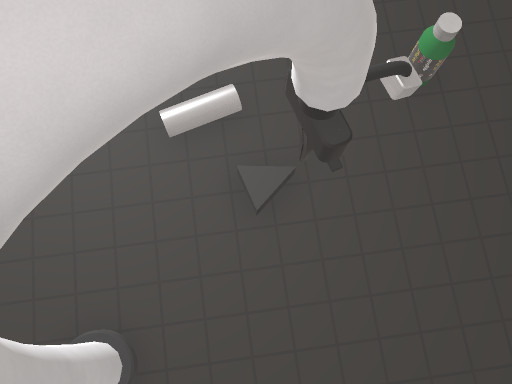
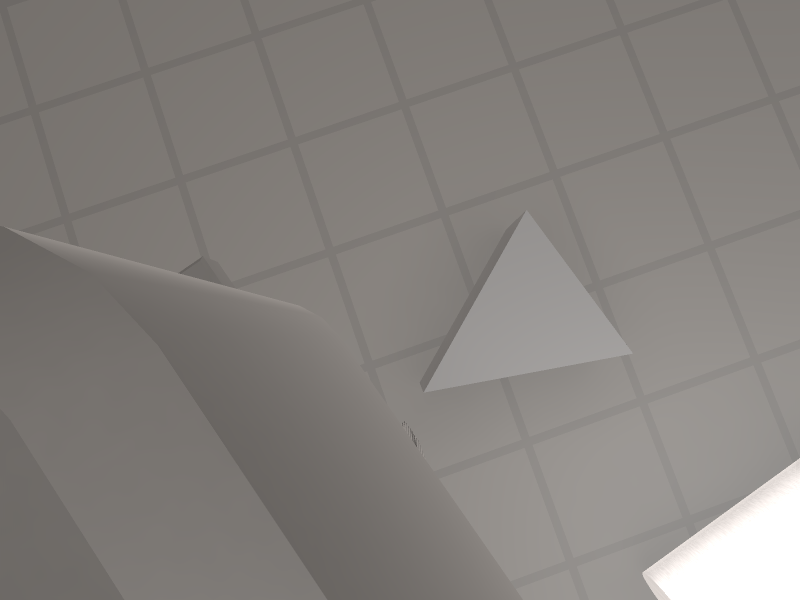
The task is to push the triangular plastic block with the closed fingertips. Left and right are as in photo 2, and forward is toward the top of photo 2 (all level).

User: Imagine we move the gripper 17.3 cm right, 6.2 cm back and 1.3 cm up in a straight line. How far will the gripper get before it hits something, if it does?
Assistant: About 11.2 cm
